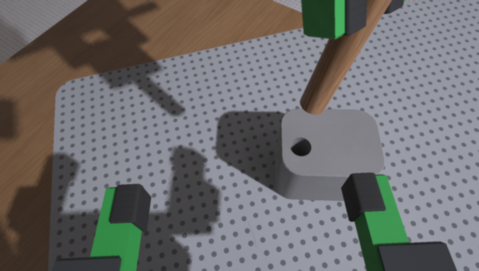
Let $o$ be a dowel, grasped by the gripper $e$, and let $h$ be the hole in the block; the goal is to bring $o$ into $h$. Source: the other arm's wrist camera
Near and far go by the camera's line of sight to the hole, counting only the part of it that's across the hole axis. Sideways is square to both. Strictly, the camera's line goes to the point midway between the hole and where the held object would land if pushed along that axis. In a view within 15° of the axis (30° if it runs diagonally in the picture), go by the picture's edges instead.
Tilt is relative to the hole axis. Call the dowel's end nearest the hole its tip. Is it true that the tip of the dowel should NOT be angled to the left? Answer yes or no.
yes
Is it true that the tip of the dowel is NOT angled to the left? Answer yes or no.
no
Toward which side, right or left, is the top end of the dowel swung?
right
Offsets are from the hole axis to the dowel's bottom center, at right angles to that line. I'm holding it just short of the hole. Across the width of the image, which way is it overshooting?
To the left.
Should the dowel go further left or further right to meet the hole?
right
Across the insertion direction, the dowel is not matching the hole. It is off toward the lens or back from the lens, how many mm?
Toward the lens, 1 mm.
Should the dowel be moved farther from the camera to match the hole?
Yes
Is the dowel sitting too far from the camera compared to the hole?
No
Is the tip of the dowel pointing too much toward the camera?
Yes
